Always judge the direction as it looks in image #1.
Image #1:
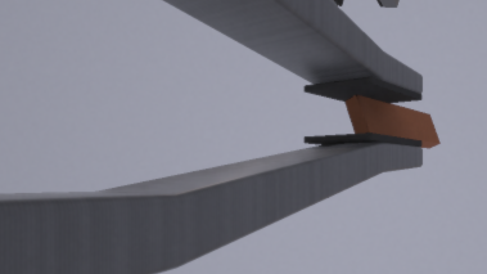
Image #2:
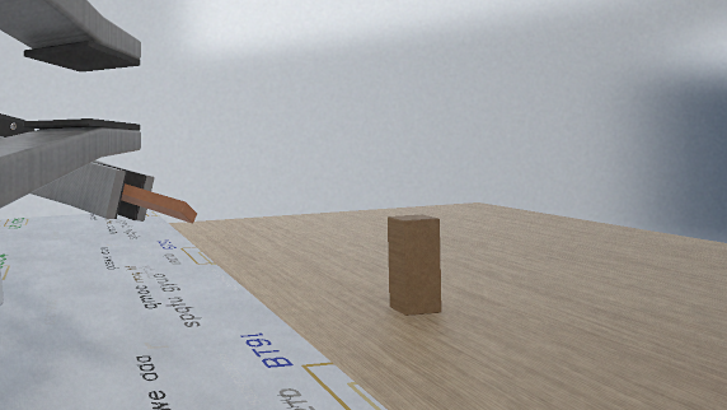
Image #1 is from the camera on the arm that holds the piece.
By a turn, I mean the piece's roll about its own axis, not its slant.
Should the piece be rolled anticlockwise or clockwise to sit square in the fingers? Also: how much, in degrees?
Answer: 21° clockwise

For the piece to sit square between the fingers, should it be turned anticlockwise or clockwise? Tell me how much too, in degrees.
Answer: 21° clockwise
